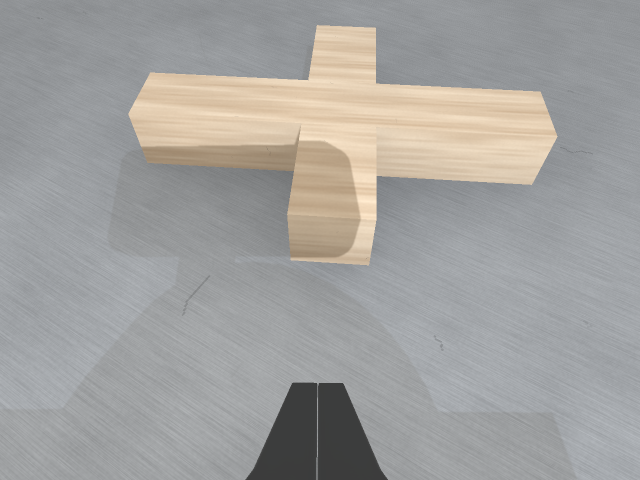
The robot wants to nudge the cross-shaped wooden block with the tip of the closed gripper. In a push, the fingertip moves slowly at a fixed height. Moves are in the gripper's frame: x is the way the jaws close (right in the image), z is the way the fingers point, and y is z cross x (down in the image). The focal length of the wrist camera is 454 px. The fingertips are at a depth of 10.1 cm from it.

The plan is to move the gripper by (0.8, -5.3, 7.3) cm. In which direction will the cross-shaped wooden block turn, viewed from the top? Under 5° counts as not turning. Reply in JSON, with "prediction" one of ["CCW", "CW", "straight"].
{"prediction": "straight"}
